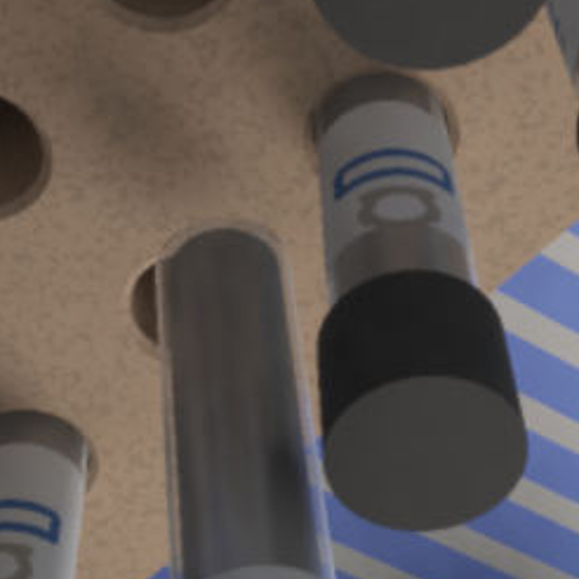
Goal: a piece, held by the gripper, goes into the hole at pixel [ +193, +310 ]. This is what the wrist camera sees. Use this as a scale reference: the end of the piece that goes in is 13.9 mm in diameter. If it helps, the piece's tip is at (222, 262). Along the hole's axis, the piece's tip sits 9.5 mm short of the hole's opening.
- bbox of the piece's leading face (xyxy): [161, 216, 281, 306]
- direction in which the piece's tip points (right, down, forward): [-0.13, -0.67, 0.73]
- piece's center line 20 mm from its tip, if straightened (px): (219, 383)
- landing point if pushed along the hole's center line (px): (223, 212)

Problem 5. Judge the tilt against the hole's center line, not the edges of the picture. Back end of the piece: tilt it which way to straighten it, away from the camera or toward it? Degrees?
Toward the camera, 6°

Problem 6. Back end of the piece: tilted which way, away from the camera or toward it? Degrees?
Away from the camera, 6°

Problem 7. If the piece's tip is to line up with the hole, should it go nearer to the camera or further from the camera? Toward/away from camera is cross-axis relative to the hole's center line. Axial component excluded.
further

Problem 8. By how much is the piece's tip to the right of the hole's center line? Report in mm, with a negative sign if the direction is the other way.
2.9

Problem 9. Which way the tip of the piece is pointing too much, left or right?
It points too much to the left.

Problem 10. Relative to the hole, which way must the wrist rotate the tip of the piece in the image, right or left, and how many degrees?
Right, 4 degrees
